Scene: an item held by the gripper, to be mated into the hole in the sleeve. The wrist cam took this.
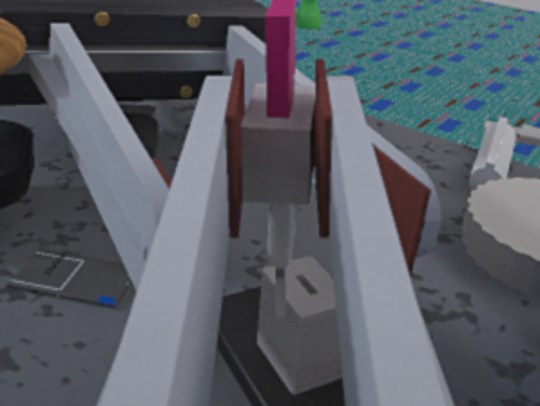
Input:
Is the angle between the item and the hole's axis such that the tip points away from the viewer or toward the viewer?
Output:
away
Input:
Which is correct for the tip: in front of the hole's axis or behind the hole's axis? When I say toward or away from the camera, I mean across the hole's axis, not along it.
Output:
in front
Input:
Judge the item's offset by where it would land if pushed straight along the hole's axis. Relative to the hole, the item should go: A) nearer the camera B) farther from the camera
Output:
B
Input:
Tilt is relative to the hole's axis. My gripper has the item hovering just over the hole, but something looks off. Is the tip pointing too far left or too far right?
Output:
Too far right.
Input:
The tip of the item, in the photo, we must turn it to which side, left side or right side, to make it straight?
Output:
left
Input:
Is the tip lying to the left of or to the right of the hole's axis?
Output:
left
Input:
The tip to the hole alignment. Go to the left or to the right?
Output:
right
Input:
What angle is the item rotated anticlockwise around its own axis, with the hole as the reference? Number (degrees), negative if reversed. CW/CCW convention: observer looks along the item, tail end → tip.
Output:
-33.9
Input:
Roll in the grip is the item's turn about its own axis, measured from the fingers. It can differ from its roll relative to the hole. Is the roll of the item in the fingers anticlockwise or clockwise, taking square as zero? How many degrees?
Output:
clockwise, 5.7°
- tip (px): (281,306)
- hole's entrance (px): (306,284)
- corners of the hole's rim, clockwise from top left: (294,276), (302,274), (318,293), (310,295)
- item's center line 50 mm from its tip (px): (281,101)
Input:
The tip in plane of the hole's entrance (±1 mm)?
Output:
yes
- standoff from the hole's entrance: 0.0 cm
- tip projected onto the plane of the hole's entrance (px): (281,308)
